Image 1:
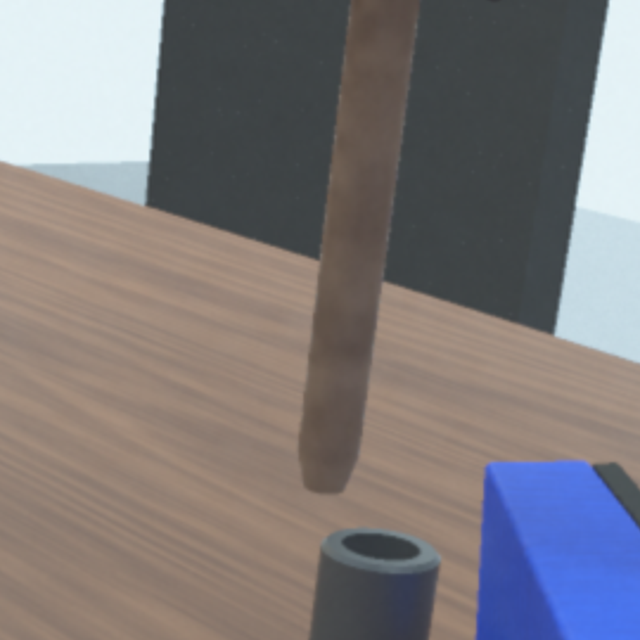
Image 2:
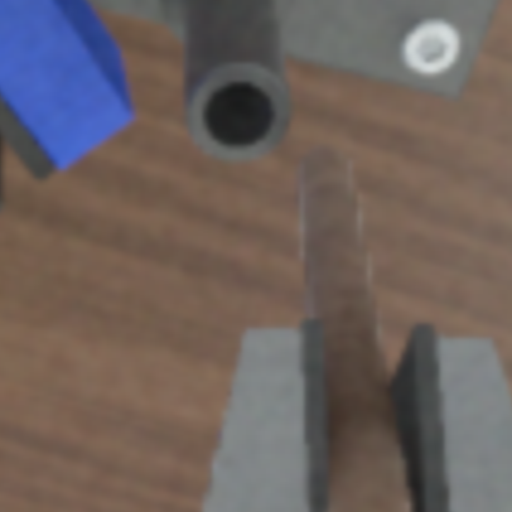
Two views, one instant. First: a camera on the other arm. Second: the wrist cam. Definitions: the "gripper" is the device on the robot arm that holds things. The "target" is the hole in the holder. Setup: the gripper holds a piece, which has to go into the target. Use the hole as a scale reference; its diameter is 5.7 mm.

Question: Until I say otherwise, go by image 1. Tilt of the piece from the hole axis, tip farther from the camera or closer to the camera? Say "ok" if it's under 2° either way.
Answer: farther

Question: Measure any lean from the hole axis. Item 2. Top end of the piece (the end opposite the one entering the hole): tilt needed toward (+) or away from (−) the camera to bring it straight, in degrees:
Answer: -4°

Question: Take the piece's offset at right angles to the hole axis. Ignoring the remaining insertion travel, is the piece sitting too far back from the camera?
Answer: Yes.

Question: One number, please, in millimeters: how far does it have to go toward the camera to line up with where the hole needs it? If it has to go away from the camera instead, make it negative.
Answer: +6 mm
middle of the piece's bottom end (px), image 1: (323, 486)
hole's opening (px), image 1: (381, 546)
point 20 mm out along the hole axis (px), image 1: (419, 272)
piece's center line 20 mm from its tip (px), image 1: (357, 224)
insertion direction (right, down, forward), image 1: [-0.09, 0.94, 0.34]
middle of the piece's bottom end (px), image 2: (323, 163)
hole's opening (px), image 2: (238, 115)
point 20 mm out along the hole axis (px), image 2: (248, 224)
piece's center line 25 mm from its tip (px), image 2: (339, 291)
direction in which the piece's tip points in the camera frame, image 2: [0.10, -0.48, 0.87]
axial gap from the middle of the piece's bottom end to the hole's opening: 0.2 cm
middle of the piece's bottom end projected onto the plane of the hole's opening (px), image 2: (321, 152)
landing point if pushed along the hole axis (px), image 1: (320, 512)

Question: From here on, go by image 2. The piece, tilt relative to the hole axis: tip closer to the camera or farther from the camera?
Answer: farther

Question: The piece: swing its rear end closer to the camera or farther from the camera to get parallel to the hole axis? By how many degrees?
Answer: 4° farther
